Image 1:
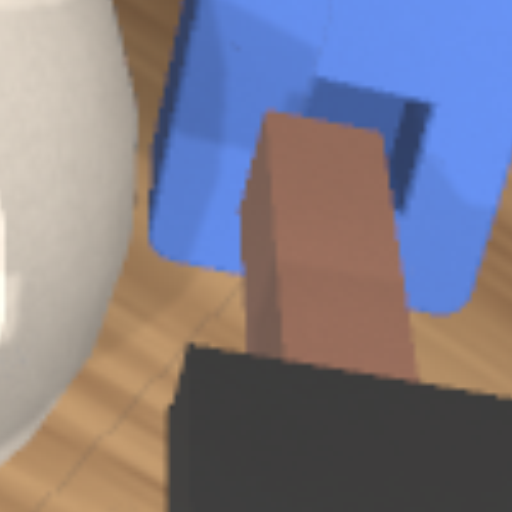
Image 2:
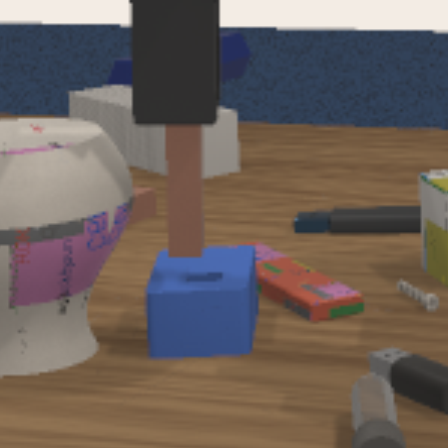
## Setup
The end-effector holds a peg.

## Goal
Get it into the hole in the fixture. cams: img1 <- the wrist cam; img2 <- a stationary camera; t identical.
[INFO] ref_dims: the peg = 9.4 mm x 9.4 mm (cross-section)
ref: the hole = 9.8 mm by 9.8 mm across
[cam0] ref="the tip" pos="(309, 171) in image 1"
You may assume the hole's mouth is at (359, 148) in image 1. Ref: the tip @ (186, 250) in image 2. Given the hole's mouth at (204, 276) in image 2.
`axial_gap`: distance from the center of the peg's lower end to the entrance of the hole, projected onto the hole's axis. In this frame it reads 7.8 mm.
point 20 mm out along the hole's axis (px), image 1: (376, 246)
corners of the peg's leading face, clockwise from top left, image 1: (265, 109), (381, 132), (352, 230), (239, 209)
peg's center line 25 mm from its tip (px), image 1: (328, 357)
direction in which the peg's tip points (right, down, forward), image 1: [-0.10, -0.64, 0.76]
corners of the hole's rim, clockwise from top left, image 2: (188, 272), (222, 270), (220, 280), (185, 282)
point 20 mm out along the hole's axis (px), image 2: (200, 206)
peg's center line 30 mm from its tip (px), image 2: (184, 149)
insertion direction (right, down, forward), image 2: [0.04, 0.99, 0.12]
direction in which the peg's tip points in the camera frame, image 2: [-0.02, 0.96, 0.28]
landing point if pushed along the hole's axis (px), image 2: (187, 277)
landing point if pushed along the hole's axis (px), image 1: (305, 135)
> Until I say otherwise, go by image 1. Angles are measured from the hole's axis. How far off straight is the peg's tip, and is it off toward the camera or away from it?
9.6°, toward the camera
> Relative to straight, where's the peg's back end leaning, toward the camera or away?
It's leaning away from the camera.
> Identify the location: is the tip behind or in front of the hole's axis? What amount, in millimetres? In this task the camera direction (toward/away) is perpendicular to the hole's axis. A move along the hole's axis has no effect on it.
in front, 1.8 mm
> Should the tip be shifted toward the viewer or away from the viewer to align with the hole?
away
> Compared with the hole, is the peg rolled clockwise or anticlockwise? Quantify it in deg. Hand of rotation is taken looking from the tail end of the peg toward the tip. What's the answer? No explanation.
0.0°
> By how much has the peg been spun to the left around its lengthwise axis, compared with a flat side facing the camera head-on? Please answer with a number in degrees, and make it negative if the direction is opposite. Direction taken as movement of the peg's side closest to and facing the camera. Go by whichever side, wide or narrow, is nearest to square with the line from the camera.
-18.6
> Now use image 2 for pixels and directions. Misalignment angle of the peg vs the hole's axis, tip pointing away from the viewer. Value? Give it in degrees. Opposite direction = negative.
9.4
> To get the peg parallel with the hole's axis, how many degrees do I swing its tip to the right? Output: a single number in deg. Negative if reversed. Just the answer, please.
2.0
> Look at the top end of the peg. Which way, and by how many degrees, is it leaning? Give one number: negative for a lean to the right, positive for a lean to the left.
-2.0°
